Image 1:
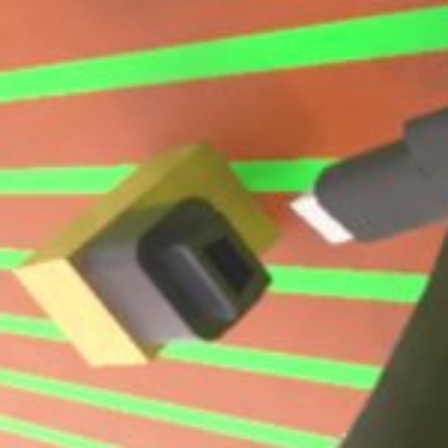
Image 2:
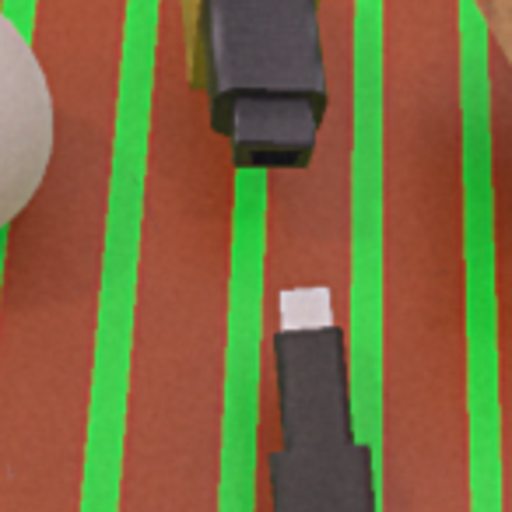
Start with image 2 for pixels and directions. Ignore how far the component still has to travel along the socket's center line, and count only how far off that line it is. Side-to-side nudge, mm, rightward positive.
-1.6 mm

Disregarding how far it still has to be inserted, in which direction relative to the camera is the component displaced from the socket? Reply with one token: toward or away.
away

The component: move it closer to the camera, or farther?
Closer

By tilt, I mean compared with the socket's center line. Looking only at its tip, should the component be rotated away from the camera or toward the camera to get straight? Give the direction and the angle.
Away from the camera, 8°
